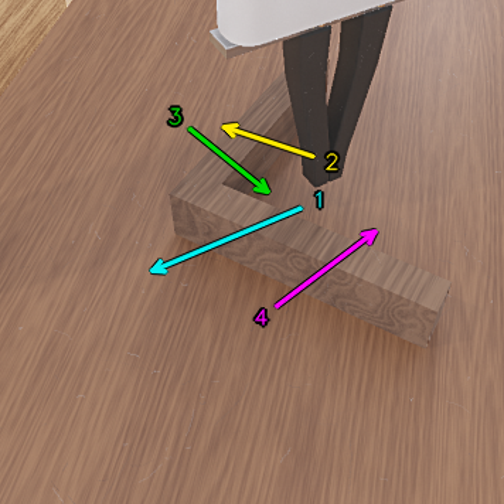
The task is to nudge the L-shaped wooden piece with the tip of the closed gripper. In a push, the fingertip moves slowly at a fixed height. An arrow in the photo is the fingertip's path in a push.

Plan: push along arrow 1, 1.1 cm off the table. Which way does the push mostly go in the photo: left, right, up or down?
left

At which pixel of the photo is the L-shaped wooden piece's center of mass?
(284, 192)

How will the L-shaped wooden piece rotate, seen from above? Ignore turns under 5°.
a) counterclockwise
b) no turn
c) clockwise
c
